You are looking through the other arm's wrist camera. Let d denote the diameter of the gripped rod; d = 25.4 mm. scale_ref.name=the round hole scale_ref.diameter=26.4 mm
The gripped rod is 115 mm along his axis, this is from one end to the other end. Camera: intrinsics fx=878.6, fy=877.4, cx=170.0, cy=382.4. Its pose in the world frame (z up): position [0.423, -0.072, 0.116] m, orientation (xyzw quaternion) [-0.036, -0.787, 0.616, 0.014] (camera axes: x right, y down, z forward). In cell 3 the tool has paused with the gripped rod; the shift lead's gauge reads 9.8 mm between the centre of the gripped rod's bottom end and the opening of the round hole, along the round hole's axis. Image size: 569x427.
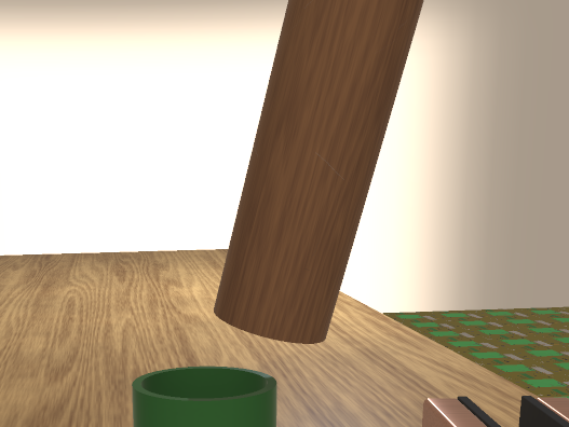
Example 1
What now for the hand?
Swing the gripped rod's upper end 14 deg left and 5 deg away from the camera, pivoting on its bottom. Move the gripped rod 14 mm left and 15 mm toward the camera. Then slide it straight in.
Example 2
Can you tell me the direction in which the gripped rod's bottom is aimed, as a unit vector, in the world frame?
[0.23, -0.12, -0.97]
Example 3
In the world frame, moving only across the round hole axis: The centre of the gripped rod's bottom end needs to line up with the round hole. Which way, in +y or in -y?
+y
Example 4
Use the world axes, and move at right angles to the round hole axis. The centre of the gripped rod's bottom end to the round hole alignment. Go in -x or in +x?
+x
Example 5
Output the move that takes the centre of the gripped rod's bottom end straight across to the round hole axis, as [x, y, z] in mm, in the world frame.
[16.0, 12.3, 0.0]
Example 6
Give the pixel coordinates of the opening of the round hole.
(204, 382)
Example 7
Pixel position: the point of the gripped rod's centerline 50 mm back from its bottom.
(331, 89)
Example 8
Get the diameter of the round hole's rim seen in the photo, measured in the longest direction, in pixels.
126 px
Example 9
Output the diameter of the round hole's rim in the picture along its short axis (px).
30 px
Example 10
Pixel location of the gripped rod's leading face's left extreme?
(213, 310)
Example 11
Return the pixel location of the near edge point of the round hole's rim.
(201, 398)
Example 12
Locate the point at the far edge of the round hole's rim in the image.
(206, 368)
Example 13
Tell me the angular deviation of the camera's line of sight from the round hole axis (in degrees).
76 deg
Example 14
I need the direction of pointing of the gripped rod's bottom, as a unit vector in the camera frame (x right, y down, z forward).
[-0.21, 0.92, 0.33]
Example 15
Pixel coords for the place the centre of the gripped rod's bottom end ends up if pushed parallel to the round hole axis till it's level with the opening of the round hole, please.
(269, 366)
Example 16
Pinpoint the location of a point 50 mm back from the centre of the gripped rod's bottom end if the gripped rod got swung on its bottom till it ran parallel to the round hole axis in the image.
(270, 84)
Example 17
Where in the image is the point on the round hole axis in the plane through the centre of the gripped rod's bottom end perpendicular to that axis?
(203, 336)
